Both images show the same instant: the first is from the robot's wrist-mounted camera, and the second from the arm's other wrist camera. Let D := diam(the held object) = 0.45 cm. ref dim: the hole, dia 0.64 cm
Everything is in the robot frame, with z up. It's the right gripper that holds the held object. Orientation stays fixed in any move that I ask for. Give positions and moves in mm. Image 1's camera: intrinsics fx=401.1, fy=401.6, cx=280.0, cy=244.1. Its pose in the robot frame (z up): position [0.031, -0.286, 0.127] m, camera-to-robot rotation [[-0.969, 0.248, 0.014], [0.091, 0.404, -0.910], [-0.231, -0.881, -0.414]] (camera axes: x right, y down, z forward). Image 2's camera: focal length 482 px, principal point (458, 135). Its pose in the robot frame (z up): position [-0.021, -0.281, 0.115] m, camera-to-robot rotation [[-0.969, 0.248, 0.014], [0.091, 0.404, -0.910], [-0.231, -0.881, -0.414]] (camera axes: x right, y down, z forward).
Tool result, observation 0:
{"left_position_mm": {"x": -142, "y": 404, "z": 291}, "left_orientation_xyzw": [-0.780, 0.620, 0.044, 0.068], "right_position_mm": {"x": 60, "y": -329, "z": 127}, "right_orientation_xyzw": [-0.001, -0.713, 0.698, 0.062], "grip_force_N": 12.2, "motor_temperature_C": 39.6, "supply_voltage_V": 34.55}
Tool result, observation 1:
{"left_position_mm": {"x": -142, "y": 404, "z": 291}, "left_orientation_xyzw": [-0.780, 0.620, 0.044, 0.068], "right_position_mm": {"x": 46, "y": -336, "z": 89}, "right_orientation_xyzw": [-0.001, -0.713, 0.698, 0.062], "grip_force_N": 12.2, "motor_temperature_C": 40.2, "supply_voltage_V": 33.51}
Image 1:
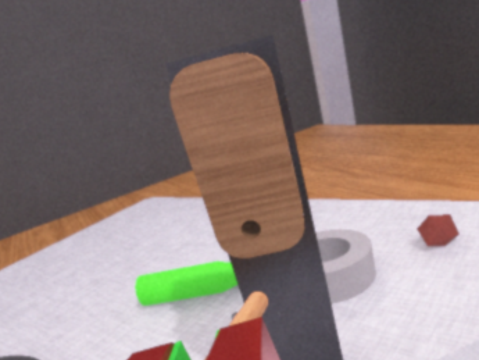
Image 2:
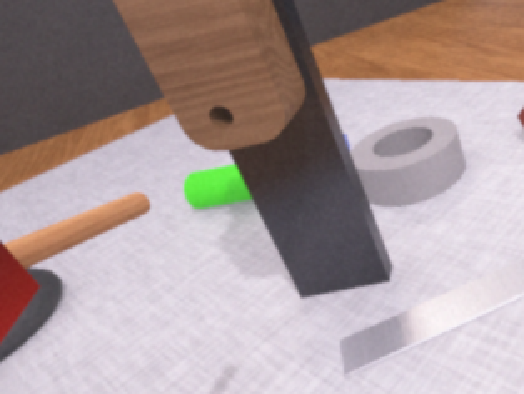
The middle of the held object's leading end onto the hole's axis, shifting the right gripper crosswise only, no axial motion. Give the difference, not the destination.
{"x": 4, "y": 0, "z": 0}
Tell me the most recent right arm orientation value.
[-0.001, -0.713, 0.698, 0.062]
